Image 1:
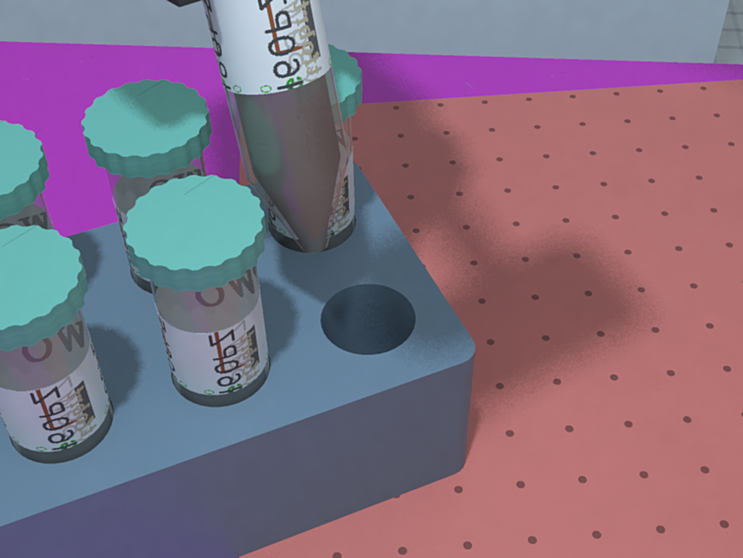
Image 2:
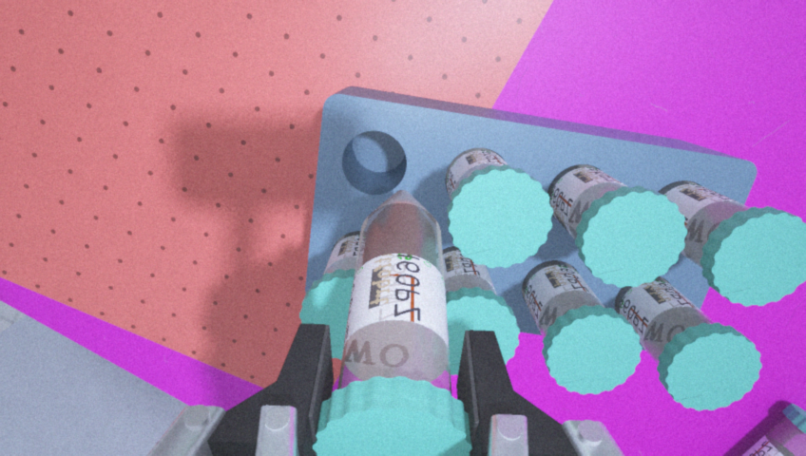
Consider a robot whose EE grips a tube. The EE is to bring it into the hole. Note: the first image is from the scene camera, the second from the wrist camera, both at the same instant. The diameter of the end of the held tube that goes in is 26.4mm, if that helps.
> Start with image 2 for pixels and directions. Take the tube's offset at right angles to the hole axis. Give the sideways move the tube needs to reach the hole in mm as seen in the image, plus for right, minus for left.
-11.8 mm

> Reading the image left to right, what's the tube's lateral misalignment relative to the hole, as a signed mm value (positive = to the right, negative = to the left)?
+11.8 mm

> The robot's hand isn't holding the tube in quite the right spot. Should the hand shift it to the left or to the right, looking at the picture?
It should shift it to the left.

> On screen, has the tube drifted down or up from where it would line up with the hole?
Down

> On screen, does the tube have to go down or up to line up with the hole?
Up

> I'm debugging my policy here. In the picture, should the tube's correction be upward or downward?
Upward

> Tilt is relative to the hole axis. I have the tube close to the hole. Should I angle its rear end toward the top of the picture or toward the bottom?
Top

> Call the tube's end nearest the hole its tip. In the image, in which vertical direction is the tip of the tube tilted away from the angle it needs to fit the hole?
Up

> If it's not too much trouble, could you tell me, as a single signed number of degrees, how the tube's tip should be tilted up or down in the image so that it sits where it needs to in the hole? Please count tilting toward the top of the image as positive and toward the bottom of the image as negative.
-17°
